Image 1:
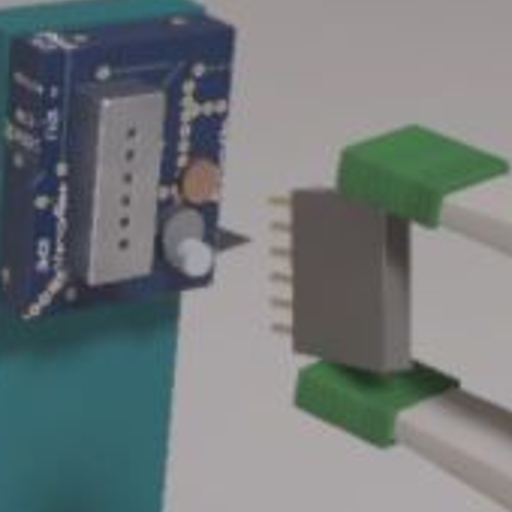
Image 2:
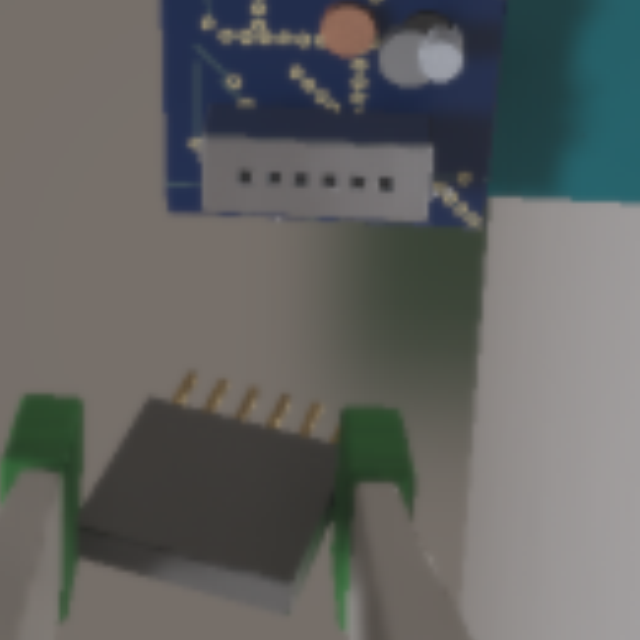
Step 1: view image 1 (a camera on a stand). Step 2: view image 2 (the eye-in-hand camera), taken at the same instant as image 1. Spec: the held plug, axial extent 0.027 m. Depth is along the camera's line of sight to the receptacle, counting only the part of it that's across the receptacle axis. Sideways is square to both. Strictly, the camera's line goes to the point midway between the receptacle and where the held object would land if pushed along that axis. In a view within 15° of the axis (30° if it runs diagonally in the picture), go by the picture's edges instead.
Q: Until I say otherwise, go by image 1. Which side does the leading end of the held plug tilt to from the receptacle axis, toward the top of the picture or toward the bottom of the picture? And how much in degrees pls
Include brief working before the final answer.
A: Leading end at (272, 264)
20 mm back along its center line: (362, 279)
If it were straight, that would be at (362, 315)
The difference has a component of 31.1 px toward the top of the picture
At about 7.73 px/mm, that's 31.1 / 7.73 = 4.0 mm
Its rear end leans asin(4.0 / 20) = 12° that way, so its leading end points toward the bottom of the picture
So: down, 12 degrees

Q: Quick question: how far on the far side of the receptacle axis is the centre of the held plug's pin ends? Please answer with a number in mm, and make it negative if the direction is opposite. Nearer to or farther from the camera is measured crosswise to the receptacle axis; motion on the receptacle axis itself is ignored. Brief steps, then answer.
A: Image 1: leading end at (272, 264), receptacle at (128, 190)
Image 2: leading end at (270, 394), receptacle at (315, 180)
Let g be the gap along the axis, d the offset away from image 1's camera, and s the offset downward in image 1
s ≈ -1.1 mm
In image 1 it looks 22.1 mm out along the axis: 0.63 g + 0.77 d = 22.1
In image 2 it looks 23.1 mm out along the axis: 0.53 g - 0.74 d + 0.41 s = 23.1
Solving: g = 39.4 mm, d = -3.6 mm
So: -3.6

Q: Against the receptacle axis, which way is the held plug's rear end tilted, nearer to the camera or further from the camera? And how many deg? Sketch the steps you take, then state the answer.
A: If it were straight, the held plug would be seen about 43° from end-on
It's seen about 36° from end-on
Its rear end leans 43 - 36 = 7° nearer to the camera, so its leading end points further from the camera
So: nearer, 7 degrees
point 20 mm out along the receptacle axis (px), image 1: (205, 234)
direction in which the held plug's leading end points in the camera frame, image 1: [-0.47, -0.15, 0.87]
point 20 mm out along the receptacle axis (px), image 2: (306, 273)
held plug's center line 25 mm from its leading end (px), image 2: (188, 553)
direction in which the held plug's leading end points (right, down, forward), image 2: [0.30, -0.56, 0.77]
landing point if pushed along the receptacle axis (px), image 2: (293, 196)
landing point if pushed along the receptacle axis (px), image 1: (115, 174)
